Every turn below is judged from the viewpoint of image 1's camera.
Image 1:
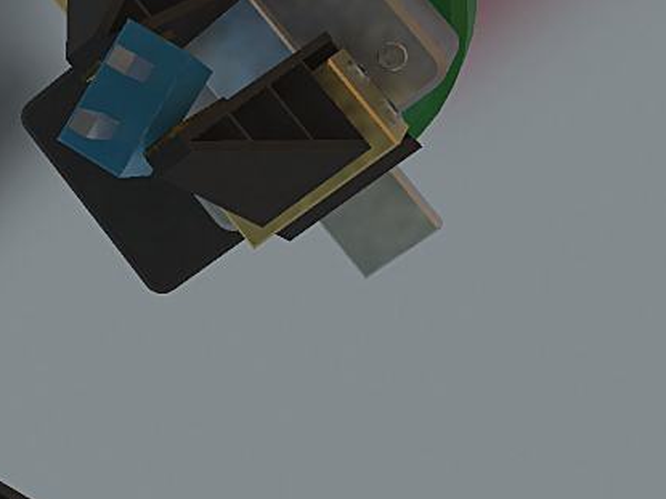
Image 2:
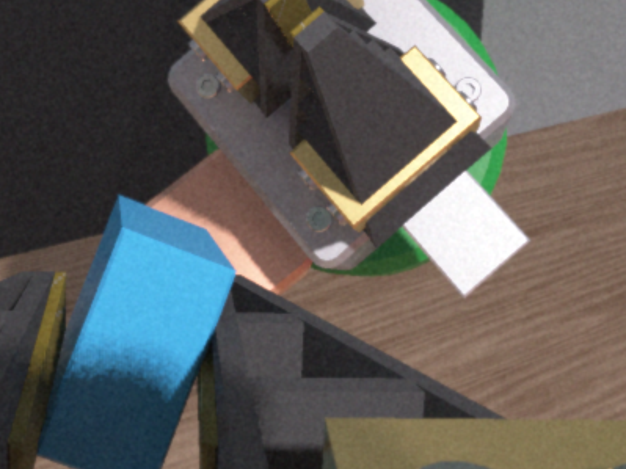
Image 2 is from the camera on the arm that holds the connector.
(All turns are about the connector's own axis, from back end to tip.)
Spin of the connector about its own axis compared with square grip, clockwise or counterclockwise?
counterclockwise
